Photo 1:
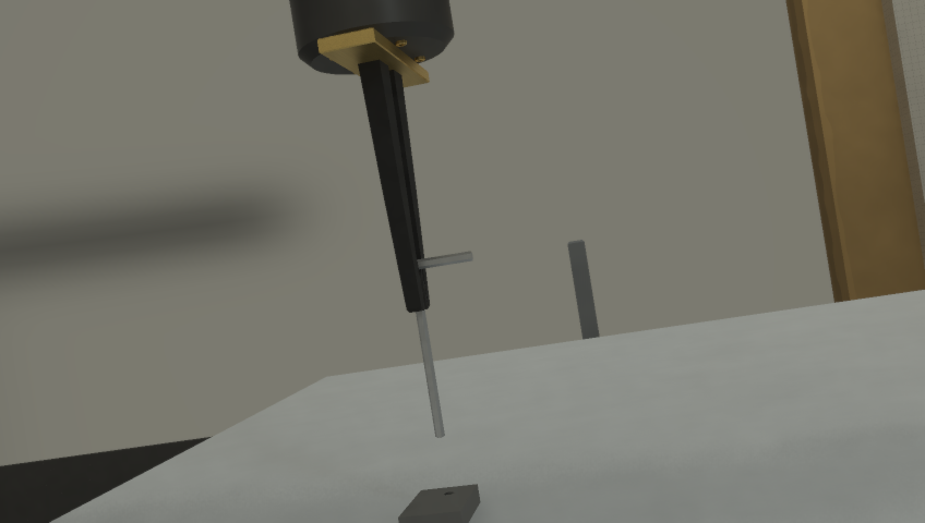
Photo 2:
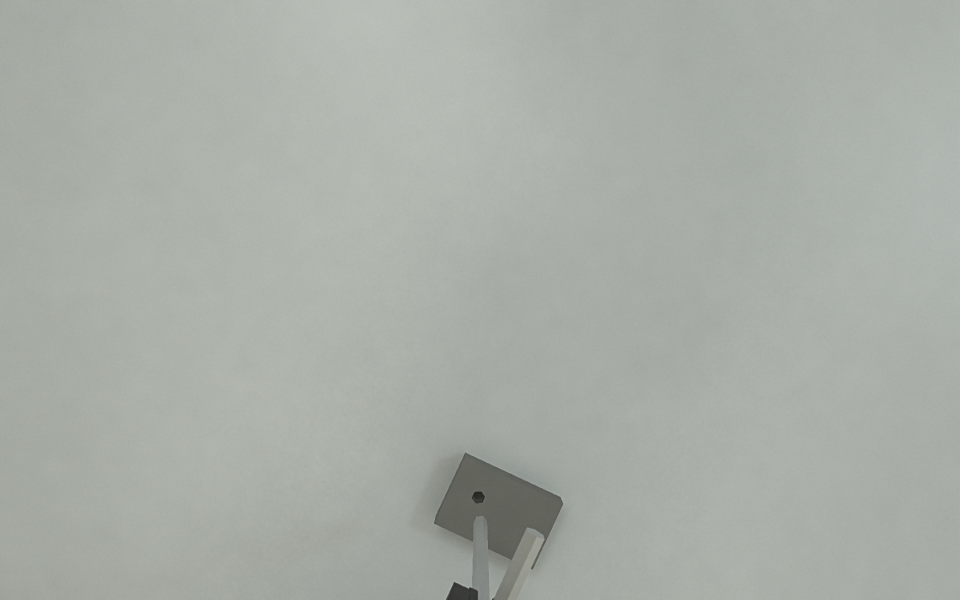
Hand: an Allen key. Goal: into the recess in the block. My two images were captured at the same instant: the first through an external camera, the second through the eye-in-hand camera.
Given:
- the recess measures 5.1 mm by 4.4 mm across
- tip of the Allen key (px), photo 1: [440, 436]
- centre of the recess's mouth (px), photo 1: [449, 493]
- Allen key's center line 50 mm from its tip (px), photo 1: [422, 327]
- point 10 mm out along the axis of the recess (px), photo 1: [445, 471]
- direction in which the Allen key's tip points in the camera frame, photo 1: [0.16, 0.99, 0.00]
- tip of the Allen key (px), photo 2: [480, 521]
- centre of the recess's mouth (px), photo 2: [478, 497]
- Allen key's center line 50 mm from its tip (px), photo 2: [480, 589]
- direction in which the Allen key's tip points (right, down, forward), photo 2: [0.00, 0.00, 1.00]
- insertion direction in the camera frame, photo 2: [0.00, 0.00, 1.00]
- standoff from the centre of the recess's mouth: 26 mm
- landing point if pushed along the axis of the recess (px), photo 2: [480, 497]
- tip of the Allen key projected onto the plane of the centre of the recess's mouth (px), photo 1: [449, 493]
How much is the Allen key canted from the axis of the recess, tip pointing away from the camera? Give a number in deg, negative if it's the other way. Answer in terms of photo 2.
0
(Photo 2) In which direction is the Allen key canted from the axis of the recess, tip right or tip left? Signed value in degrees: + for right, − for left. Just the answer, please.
0
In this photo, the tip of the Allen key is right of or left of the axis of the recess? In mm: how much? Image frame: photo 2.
right, 1 mm
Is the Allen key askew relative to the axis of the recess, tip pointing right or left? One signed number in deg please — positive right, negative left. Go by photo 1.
0
